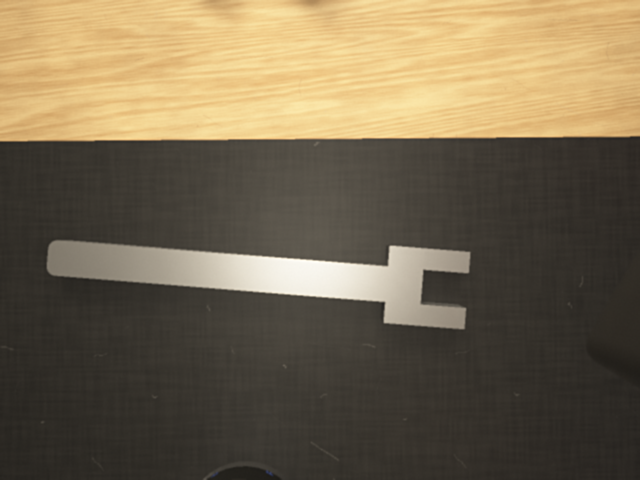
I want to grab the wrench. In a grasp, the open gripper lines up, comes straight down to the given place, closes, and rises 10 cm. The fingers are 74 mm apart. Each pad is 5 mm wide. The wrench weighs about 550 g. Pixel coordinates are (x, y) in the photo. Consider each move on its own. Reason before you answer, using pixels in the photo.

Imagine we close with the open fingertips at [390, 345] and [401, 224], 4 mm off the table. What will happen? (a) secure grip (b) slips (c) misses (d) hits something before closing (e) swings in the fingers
Way in: clear.
The fingers overlap it by 8 mm from their tips.
Width at the pads: 44 mm
Once gripped, the pads press on it head-on.
Weight: about 550 g
Center of mass: [278, 274], 72 mm horizontally from the middle of where it's gripped
That's more twist than the pads can resist.
Answer: e

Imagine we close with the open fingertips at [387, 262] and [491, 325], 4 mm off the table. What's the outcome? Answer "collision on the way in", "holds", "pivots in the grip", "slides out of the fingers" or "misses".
Way in: a finger hits the wrench at [386, 267].
Answer: collision on the way in

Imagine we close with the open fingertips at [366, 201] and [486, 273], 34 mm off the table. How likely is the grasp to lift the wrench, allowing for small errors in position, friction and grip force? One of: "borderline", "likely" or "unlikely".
Way in: clear.
Between the pads: nothing. They close 22 mm short of it.
Answer: unlikely

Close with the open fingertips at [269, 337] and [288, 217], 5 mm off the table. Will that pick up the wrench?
Way in: clear.
The fingers overlap it by 7 mm from their tips.
Width at the pads: 20 mm
Once gripped, the pads press on it about 5° from head-on.
Weight: about 550 g
Center of mass: [278, 274], 1 mm horizontally from the middle of where it's gripped
The pads can hold that.
Answer: Yes.

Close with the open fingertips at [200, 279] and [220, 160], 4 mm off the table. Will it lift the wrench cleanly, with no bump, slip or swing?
Way in: a finger hits the wrench at [201, 287].
Answer: No

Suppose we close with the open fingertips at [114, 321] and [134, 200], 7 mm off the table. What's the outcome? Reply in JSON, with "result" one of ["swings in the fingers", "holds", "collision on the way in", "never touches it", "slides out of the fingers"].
Way in: clear.
The fingers overlap it by 5 mm from their tips.
Width at the pads: 20 mm
Once gripped, the pads press on it head-on.
Weight: about 550 g
Center of mass: [278, 274], 93 mm horizontally from the middle of where it's gripped
That's more twist than the pads can resist.
Answer: {"result": "swings in the fingers"}

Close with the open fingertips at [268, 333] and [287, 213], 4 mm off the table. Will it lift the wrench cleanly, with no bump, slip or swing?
Way in: clear.
The fingers overlap it by 8 mm from their tips.
Width at the pads: 20 mm
Once gripped, the pads press on it about 5° from head-on.
Weight: about 550 g
Center of mass: [278, 274], 1 mm horizontally from the middle of where it's gripped
The pads can hold that.
Answer: Yes.

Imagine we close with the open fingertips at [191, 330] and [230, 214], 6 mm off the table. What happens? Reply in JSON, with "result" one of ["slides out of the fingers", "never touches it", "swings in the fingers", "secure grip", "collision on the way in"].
Way in: clear.
The fingers overlap it by 6 mm from their tips.
Width at the pads: 22 mm
Once gripped, the pads press on it about 15° from head-on.
Weight: about 550 g
Center of mass: [278, 274], 40 mm horizontally from the middle of where it's gripped
That's more twist than the pads can resist.
Answer: {"result": "swings in the fingers"}
